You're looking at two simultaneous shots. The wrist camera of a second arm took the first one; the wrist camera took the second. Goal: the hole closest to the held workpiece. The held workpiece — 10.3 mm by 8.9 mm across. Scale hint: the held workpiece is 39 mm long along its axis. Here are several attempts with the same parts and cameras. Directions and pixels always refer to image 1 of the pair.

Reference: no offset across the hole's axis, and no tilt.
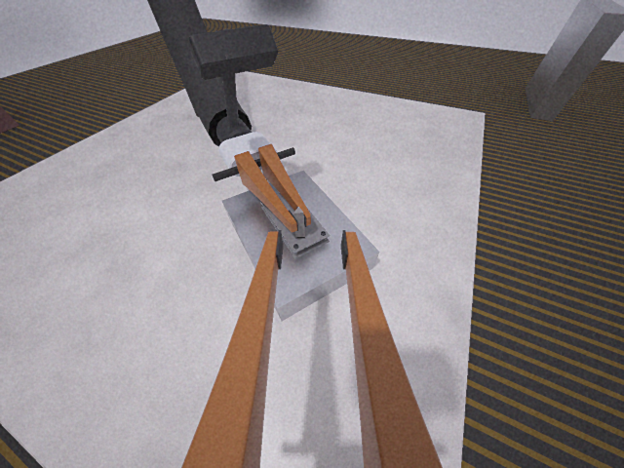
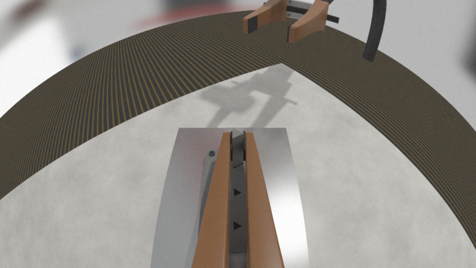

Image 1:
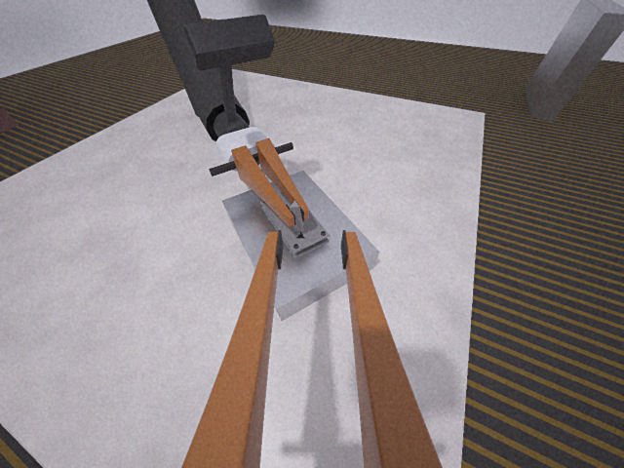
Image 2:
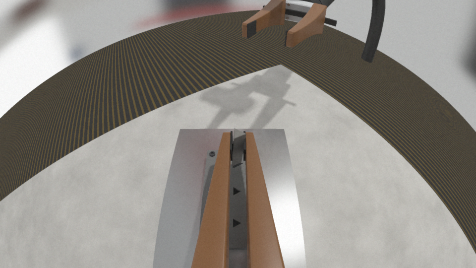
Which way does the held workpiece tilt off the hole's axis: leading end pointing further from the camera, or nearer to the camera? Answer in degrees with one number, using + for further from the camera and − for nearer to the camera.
1
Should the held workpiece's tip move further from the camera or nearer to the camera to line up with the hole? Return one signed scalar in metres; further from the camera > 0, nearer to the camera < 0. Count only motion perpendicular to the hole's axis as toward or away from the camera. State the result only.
-0.004
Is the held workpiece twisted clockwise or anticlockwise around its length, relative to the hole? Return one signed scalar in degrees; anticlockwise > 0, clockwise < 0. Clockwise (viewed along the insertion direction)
0
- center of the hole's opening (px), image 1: (300, 235)
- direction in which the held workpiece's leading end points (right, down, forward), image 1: [0.08, 0.59, 0.80]

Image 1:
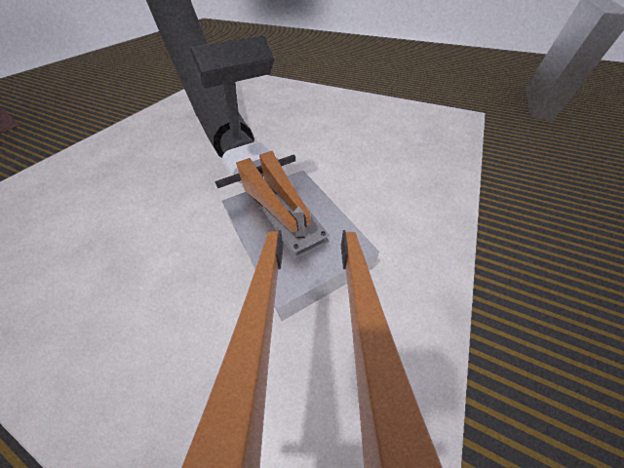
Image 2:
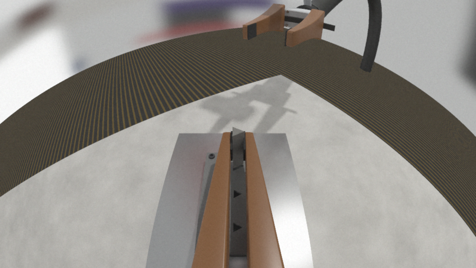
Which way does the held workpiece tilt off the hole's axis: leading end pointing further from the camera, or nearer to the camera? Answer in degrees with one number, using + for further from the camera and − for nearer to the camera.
0
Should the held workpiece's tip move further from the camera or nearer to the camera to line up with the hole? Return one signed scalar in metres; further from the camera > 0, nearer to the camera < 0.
0.000
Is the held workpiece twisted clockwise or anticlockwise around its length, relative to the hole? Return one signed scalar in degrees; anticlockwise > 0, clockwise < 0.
0
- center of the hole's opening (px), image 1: (300, 235)
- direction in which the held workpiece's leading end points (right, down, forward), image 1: [0.01, 0.62, 0.78]

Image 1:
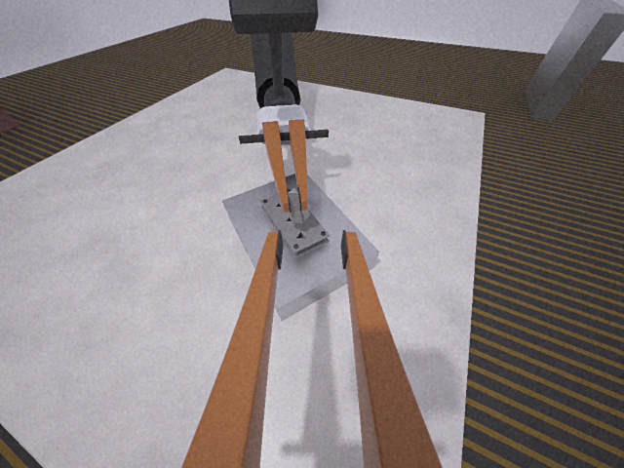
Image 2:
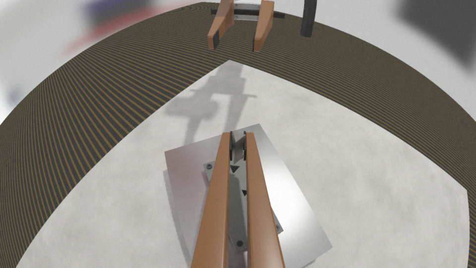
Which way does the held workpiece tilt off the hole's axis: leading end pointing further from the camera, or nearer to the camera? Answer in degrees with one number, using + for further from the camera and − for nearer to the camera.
-6
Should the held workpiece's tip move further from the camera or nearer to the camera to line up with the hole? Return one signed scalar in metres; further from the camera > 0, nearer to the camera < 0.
-0.003
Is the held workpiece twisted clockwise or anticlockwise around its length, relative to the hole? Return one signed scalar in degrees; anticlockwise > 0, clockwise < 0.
-9
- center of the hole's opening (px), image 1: (300, 235)
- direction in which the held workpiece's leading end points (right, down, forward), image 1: [0.06, 0.69, 0.72]

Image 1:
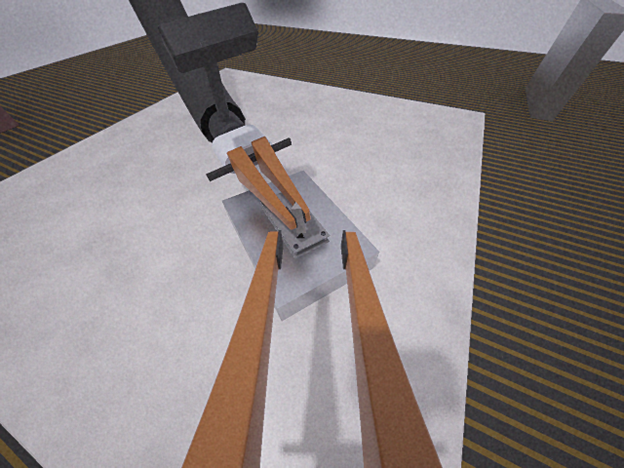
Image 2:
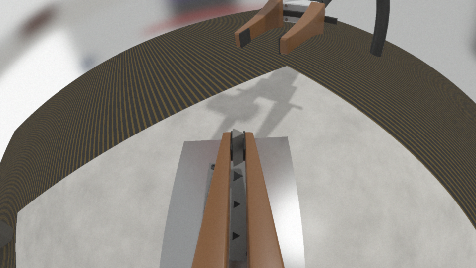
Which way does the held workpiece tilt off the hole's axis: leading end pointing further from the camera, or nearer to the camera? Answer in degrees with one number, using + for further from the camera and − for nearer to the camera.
2
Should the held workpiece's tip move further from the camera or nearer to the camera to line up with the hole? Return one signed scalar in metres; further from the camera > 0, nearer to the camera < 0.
0.006
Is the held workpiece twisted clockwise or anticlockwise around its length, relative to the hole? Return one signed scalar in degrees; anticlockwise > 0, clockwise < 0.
1
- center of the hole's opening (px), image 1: (300, 235)
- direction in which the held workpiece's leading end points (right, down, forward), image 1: [0.09, 0.58, 0.81]
